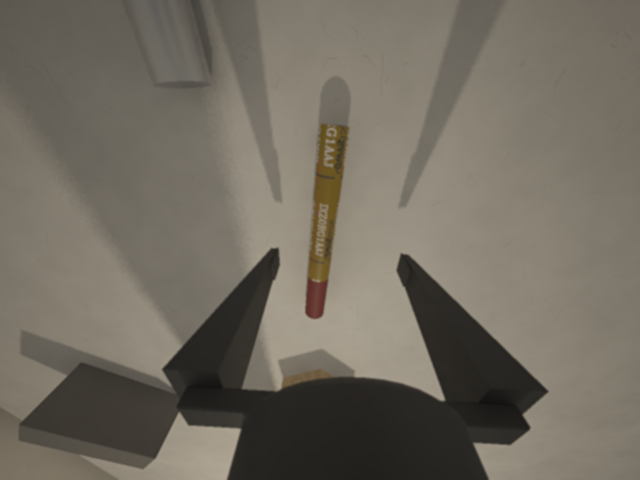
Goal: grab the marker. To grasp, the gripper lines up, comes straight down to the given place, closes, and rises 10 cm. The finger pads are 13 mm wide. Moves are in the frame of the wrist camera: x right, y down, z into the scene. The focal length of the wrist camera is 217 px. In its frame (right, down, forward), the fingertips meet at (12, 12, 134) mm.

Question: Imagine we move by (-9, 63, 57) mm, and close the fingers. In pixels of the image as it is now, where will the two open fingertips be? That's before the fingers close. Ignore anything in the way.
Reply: (281, 322) and (363, 326)

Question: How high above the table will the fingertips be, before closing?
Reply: 9 mm

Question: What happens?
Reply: The fingers miss it, and close on air.

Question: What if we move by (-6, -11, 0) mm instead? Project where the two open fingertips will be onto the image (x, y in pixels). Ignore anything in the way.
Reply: (270, 237) and (388, 243)
